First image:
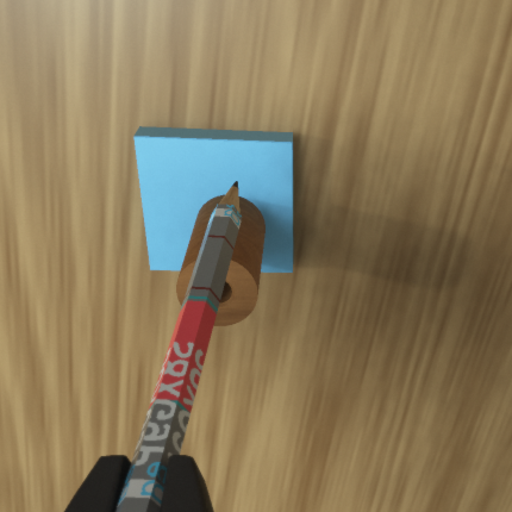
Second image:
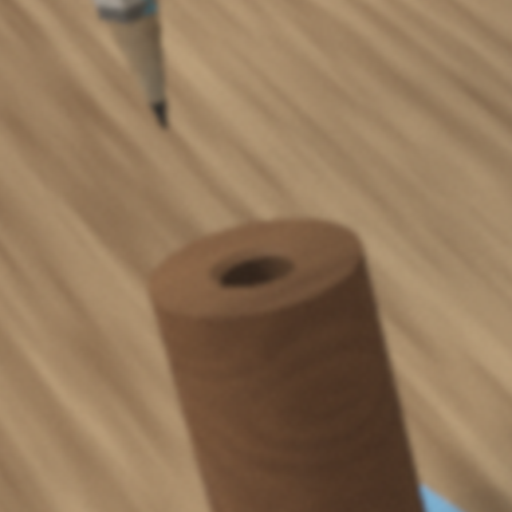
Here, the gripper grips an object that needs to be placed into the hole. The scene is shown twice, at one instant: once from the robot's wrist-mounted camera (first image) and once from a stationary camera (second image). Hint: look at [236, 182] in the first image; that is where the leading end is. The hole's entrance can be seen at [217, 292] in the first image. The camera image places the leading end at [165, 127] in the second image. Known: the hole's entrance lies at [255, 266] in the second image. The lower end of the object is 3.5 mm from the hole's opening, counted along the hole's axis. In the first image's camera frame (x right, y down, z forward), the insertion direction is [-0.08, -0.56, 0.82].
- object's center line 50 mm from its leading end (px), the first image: [202, 299]
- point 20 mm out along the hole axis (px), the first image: [209, 329]
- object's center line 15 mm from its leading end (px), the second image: [133, 19]
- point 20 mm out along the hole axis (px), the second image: [212, 101]
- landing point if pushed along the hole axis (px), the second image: [172, 154]
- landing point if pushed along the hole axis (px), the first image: [237, 177]
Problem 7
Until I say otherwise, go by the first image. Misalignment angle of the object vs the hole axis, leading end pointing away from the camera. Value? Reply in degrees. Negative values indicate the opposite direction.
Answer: -9
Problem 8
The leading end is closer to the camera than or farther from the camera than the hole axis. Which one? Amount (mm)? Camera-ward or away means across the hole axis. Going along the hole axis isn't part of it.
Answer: closer, 36.9 mm
